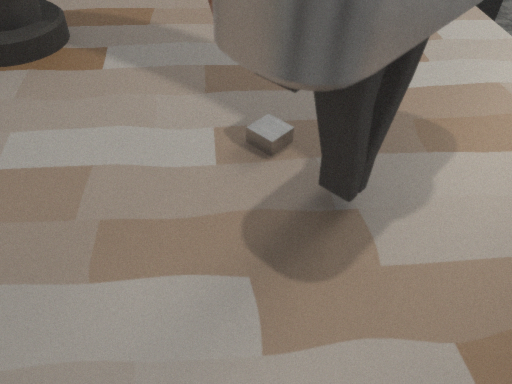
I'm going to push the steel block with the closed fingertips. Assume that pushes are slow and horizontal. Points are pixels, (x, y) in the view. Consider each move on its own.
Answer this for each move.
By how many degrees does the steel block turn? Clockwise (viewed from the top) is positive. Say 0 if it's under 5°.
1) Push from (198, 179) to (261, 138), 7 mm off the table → 0
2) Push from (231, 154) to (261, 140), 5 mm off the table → 0
